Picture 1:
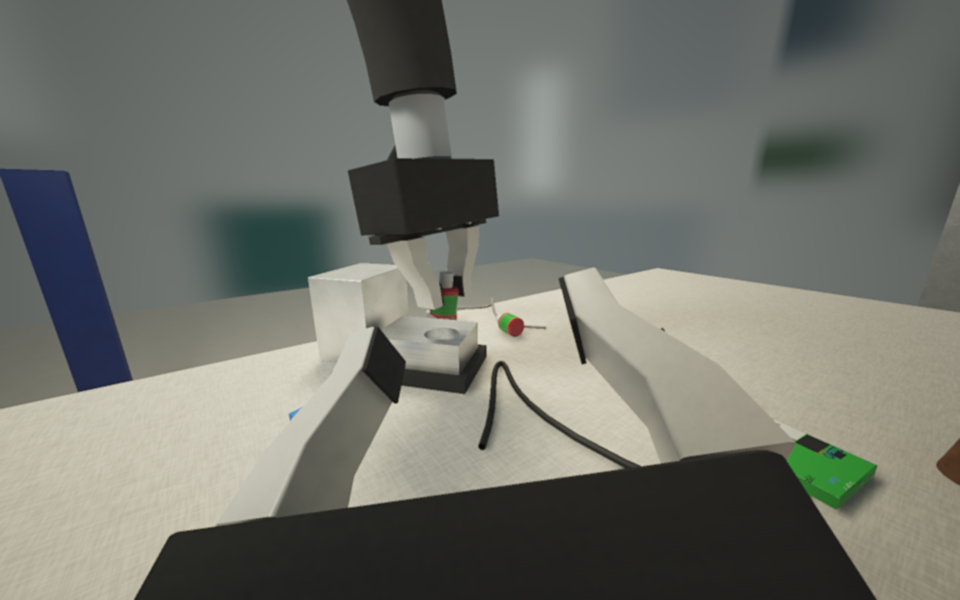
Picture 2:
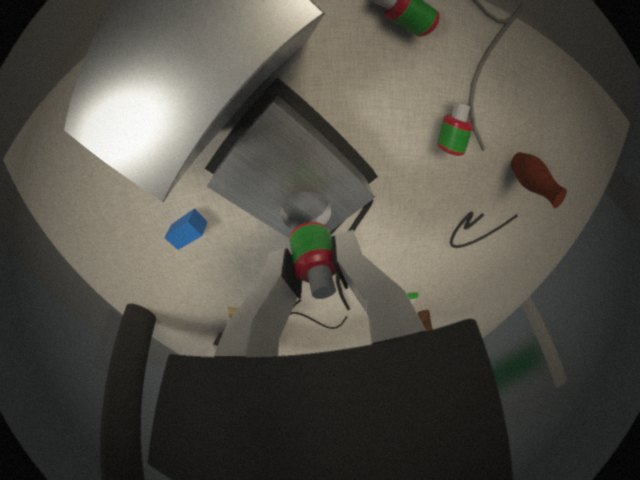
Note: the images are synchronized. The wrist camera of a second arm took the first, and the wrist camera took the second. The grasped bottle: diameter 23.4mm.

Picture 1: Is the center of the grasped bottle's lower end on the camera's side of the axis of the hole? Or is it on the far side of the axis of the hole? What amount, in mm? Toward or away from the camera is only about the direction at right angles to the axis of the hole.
1.7 mm to the camera's side

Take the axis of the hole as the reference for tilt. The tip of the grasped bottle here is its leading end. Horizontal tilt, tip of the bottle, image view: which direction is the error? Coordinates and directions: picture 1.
Left

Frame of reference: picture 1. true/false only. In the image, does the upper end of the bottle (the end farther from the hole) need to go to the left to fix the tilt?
true

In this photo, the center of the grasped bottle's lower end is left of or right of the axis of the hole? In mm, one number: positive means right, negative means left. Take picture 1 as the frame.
1.5

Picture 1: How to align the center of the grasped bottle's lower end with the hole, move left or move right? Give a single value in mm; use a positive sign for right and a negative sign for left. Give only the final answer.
-1.5

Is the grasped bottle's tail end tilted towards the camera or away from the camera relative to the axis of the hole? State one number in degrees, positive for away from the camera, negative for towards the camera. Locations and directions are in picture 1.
0

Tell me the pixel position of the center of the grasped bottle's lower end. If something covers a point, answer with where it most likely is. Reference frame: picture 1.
(442, 315)

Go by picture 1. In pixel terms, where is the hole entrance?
(441, 333)

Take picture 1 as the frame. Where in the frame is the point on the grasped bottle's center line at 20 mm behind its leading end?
(444, 293)

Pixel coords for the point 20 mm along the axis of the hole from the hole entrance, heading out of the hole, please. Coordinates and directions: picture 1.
(440, 312)

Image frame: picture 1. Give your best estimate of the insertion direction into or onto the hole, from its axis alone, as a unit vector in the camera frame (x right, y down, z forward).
[0.01, 0.96, 0.27]

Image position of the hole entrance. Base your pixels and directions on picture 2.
(306, 213)

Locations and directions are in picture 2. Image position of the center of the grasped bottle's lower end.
(309, 234)

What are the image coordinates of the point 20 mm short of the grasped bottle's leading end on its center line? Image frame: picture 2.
(316, 262)

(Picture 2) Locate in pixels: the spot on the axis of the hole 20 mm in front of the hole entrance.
(308, 235)

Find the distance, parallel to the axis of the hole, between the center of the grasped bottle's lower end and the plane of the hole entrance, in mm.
17.5 mm

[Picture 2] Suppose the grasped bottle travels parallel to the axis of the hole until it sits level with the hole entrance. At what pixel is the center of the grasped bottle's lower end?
(307, 215)

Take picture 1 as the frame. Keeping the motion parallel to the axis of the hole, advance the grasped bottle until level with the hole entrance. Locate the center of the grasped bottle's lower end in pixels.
(443, 334)

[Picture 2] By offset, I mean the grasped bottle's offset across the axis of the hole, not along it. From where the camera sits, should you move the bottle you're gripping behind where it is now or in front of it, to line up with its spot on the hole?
In front

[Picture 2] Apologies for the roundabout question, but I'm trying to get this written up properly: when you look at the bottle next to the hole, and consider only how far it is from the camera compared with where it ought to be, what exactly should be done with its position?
Move it closer to the camera
